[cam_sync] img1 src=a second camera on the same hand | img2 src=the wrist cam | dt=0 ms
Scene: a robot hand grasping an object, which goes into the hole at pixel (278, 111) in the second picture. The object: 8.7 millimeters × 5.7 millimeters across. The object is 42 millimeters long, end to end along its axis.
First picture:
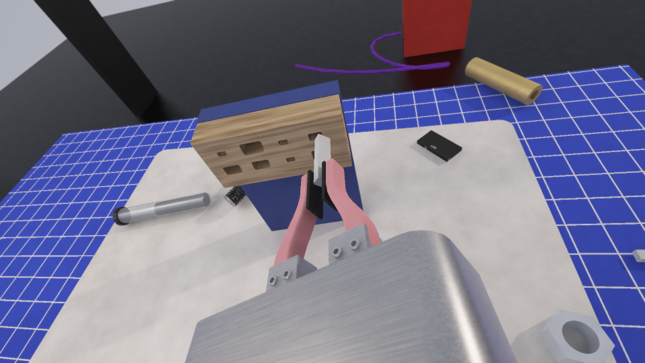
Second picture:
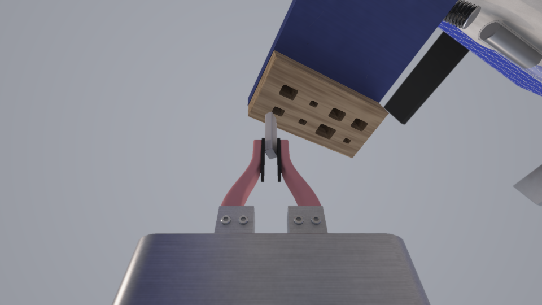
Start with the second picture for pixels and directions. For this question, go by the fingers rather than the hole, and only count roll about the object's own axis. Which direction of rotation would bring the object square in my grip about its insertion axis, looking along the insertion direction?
Clockwise
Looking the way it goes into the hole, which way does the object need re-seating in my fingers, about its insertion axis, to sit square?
Clockwise
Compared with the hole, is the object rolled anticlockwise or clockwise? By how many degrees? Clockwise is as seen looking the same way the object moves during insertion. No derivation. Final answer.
39 degrees clockwise
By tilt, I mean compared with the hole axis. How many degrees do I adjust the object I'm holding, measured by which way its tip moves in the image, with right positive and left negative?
-4°
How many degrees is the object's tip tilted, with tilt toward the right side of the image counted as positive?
4°
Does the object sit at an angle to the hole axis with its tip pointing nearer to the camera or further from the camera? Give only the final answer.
nearer
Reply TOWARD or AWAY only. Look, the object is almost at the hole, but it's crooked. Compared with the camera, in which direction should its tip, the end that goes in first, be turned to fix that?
AWAY
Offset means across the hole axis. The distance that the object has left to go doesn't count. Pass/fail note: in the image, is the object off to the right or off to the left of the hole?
Off to the left
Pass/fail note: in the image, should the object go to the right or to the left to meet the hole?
To the right
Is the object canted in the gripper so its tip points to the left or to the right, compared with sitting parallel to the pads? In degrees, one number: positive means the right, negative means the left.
0
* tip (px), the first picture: (322, 139)
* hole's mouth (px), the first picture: (315, 136)
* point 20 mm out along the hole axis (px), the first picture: (316, 157)
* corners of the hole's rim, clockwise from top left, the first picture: (307, 134), (321, 131), (323, 138), (309, 140)
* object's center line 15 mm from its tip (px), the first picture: (322, 153)
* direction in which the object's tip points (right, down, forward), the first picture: [0.00, -0.68, 0.74]
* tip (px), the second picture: (270, 116)
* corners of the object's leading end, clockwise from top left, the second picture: (265, 113), (271, 111), (276, 119), (270, 122)
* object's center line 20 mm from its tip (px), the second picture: (270, 133)
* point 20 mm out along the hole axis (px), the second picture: (280, 123)
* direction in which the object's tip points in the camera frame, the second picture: [0.00, -0.68, 0.74]
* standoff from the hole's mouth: 0.008 m
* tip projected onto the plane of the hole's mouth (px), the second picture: (270, 112)
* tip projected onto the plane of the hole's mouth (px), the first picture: (322, 131)
